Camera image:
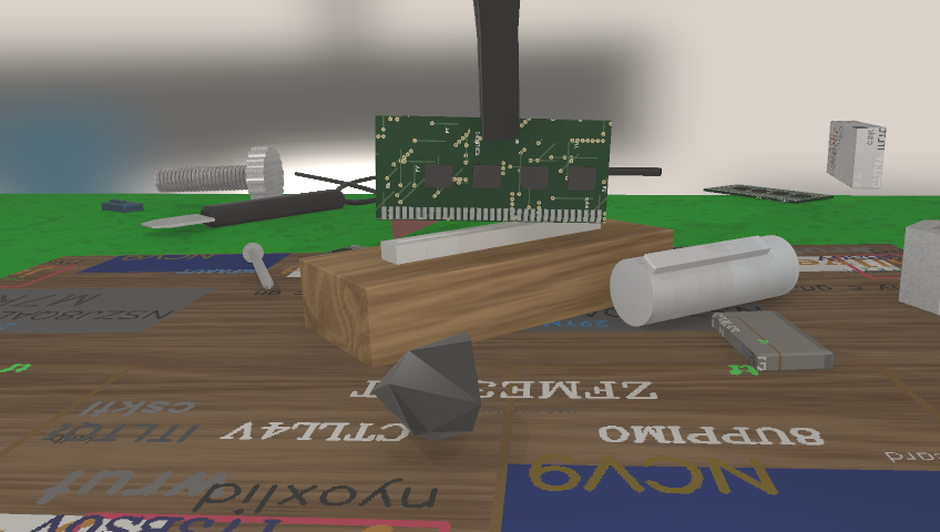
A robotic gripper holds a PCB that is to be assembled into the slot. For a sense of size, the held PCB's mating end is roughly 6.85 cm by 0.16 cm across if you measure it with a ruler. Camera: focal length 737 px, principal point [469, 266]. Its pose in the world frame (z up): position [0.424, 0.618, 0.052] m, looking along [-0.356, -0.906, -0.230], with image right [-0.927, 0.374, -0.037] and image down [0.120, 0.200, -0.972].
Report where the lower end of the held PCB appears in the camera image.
[491, 221]

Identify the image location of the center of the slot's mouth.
[498, 226]

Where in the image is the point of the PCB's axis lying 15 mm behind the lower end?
[492, 170]

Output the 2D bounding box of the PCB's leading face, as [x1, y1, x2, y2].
[380, 219, 601, 223]

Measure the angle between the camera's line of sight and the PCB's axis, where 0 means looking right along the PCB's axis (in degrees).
81

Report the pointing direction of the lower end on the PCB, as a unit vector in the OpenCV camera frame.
[-0.02, 0.97, 0.22]

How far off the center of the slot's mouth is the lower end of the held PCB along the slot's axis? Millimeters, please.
3 mm

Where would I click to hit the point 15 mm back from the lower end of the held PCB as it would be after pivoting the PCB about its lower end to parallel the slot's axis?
[489, 170]

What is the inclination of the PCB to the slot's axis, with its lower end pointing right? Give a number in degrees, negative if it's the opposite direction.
-3

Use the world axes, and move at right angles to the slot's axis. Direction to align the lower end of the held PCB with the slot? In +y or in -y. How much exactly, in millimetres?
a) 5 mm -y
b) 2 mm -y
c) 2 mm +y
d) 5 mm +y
a

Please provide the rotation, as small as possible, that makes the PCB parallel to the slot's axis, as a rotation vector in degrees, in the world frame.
[1, 3, 0]

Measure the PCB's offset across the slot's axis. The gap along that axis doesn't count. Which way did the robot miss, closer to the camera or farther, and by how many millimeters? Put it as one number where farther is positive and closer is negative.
-6 mm

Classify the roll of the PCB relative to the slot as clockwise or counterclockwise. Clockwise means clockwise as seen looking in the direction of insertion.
clockwise

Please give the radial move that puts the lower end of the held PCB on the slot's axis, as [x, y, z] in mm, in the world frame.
[-4.4, -4.7, 0.0]
